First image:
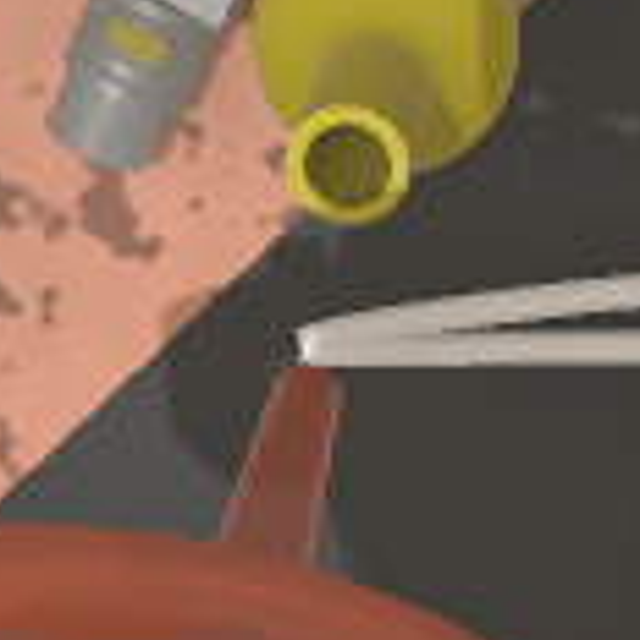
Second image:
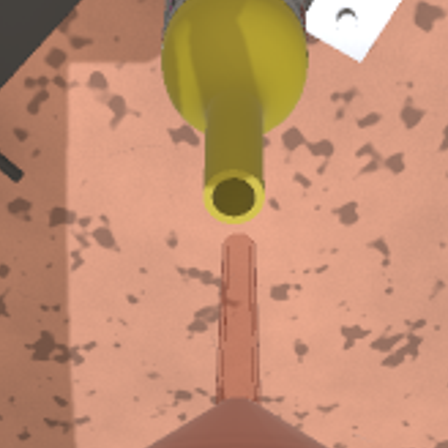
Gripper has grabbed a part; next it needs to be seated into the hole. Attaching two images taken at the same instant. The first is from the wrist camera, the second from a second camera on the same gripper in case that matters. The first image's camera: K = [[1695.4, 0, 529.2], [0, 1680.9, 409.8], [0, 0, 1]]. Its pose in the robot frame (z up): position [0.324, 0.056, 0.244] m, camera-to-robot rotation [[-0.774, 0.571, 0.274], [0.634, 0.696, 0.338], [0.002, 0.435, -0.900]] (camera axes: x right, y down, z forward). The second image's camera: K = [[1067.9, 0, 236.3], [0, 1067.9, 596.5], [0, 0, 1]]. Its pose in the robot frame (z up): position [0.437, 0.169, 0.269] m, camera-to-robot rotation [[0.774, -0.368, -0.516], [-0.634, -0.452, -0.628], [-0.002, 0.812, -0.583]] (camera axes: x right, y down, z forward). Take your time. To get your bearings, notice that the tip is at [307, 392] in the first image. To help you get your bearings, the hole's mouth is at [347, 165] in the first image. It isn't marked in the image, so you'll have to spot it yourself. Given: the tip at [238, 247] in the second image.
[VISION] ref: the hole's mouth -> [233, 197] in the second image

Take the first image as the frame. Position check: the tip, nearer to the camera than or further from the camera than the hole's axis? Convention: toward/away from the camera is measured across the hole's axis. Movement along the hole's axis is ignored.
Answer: Further

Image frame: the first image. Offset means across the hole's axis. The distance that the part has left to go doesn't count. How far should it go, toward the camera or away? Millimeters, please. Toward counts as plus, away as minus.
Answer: +9.3 mm

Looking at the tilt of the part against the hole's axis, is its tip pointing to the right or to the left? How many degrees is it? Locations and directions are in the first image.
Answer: 0.0°

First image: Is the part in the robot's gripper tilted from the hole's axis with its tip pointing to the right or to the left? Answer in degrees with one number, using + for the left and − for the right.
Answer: 0.0

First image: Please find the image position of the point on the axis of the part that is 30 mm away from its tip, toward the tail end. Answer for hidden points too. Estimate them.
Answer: [250, 600]

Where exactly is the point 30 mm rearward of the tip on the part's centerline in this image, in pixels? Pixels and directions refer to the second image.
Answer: [238, 381]

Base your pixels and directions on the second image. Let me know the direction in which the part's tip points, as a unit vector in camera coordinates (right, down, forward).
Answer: [0.00, -0.82, 0.58]

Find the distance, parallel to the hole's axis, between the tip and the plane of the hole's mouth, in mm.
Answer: 27.2 mm

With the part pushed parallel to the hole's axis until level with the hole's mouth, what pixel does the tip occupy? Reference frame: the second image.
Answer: [239, 148]

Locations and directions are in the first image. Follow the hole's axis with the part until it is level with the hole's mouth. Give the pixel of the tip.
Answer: [342, 265]
